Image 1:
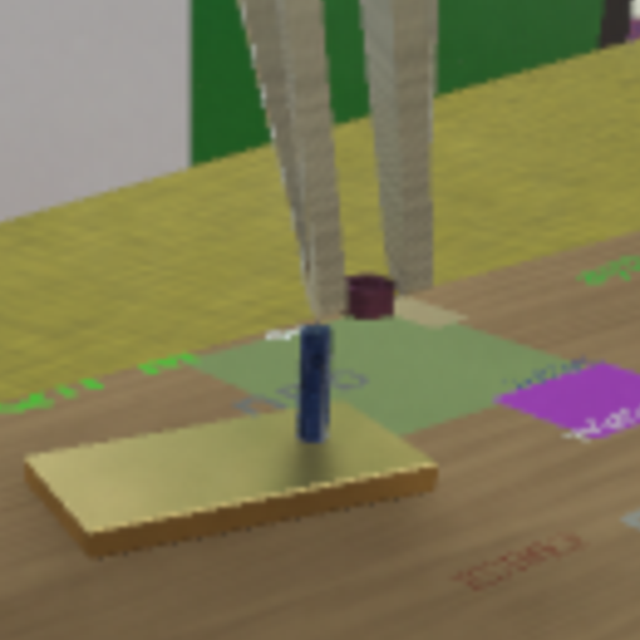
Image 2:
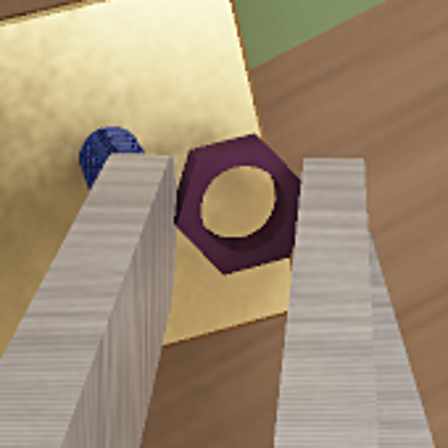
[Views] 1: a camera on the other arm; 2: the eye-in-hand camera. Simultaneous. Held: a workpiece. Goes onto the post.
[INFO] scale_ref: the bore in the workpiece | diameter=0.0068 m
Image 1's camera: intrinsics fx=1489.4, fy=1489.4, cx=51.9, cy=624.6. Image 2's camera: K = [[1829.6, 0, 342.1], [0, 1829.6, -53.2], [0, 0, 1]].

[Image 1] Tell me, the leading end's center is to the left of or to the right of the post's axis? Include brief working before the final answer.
Leading end at (365, 311), post at (317, 328)
Gap along the axis ≈ 2.6 mm
Pushed straight on, it lands at (364, 325)
Its miss has a component of 47.5 px right
Scale that way ≈ 5.75 px/mm
Offset = 47.5 / 5.75 = 8.3 mm
Answer: Right

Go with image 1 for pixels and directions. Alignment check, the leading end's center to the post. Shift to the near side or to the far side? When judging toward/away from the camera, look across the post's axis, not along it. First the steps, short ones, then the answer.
Leading end at (365, 311), post at (317, 328)
Gap along the axis ≈ 2.6 mm
Pushed straight on, it lands at (364, 325)
Its miss has a component of 4.2 px to the far side
Scale that way ≈ 1.84 px/mm
Offset = 4.2 / 1.84 = 2.3 mm
Answer: Near side

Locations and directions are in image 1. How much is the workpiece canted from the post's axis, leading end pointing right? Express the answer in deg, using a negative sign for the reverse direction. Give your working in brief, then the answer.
Leading end at (365, 311)
10 mm back along its center line: (370, 255)
If it were straight, that would be at (369, 254)
The difference has a component of 1.2 px right
At about 5.9 px/mm, that's 1.2 / 5.9 = 0.2 mm
Its tail end leans asin(0.2 / 10) = 1° that way, so its leading end points left
Answer: -1

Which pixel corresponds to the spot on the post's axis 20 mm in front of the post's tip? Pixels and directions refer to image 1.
(322, 215)

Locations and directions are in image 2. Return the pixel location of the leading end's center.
(234, 196)

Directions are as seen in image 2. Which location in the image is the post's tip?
(127, 192)

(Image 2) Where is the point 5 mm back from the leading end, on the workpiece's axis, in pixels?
(243, 208)

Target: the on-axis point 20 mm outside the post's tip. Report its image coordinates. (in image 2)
(148, 236)

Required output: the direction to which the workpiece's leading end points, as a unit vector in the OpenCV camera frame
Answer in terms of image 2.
[-0.21, -0.05, 0.98]

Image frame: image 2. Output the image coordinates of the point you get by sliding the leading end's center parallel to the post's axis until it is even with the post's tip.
(230, 191)
